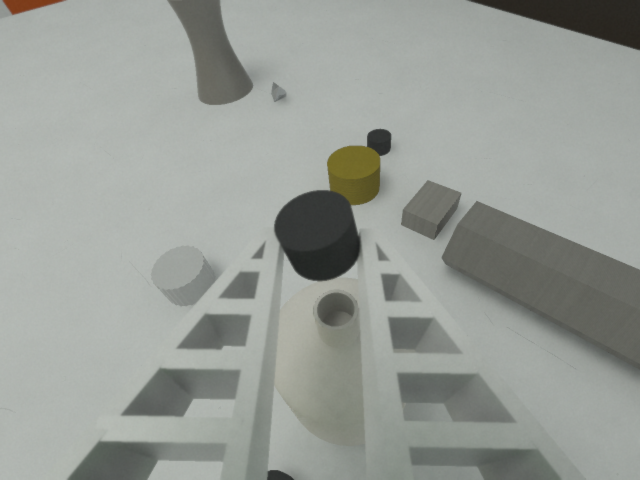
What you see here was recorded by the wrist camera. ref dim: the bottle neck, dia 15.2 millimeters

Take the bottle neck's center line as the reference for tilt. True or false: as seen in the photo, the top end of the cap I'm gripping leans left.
True

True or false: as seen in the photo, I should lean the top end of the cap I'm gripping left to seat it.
False
